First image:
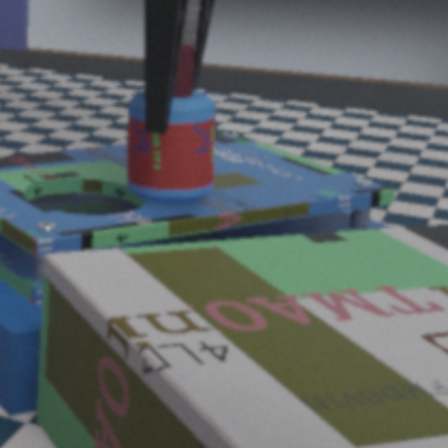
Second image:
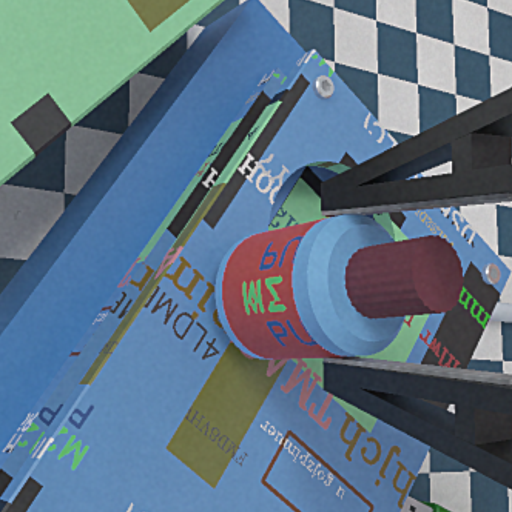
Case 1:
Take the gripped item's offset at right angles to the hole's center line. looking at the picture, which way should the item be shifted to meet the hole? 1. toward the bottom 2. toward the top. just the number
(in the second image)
2

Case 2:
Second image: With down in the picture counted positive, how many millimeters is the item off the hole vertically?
7.0 mm

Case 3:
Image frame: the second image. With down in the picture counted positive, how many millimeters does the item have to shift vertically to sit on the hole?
-7.0 mm

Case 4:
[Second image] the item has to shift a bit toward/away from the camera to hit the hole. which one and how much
away, 20.5 mm

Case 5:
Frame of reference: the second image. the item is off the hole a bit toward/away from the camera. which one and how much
toward, 20.5 mm

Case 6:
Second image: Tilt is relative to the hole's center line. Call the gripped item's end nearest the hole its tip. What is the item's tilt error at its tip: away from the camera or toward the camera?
The tip is off by 3.3° toward the camera.
